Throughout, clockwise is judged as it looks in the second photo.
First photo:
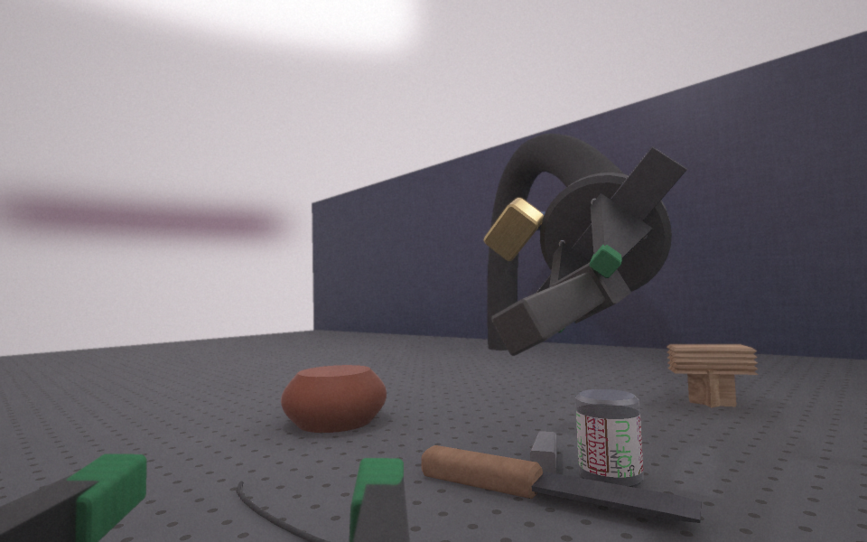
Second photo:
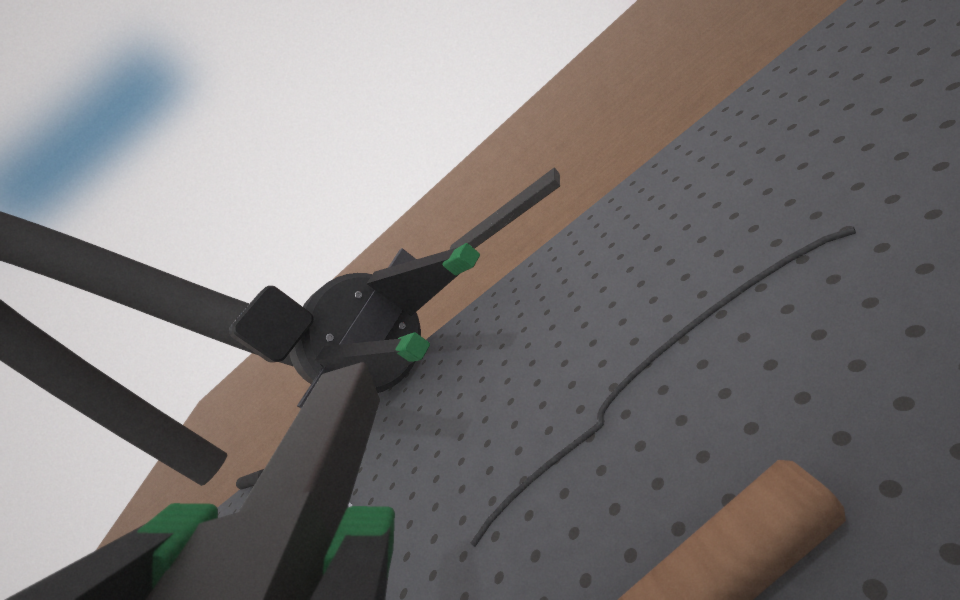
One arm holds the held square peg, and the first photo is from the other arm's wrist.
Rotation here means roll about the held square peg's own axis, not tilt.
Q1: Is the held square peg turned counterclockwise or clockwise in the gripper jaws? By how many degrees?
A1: Counterclockwise, 20°

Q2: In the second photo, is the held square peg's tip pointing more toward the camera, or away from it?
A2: Away
